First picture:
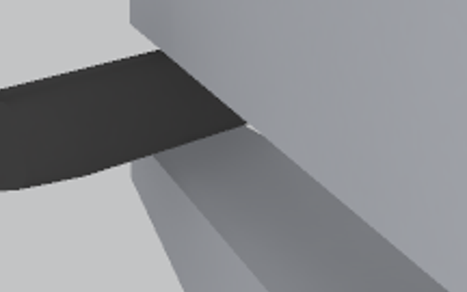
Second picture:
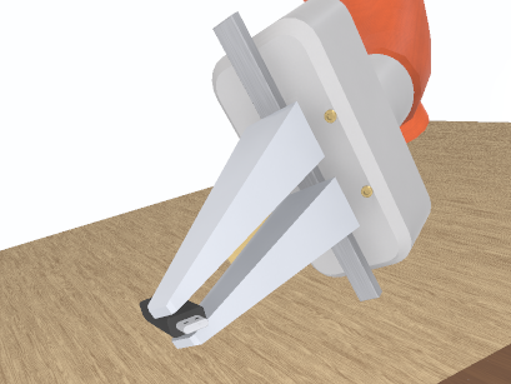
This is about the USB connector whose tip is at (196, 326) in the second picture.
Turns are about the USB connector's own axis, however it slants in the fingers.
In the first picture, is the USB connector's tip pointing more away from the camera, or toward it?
Away

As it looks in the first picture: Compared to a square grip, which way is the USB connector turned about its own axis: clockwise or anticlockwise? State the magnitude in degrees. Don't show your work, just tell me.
18° anticlockwise
